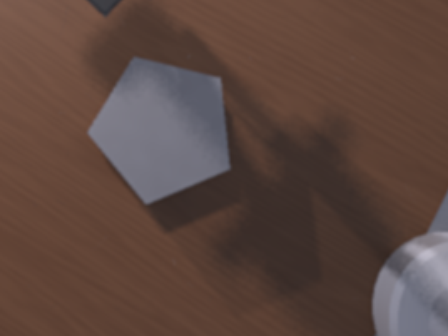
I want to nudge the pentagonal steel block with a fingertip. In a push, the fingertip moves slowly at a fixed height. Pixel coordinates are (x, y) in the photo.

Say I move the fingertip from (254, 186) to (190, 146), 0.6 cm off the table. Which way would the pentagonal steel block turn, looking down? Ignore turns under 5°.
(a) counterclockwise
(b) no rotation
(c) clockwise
b
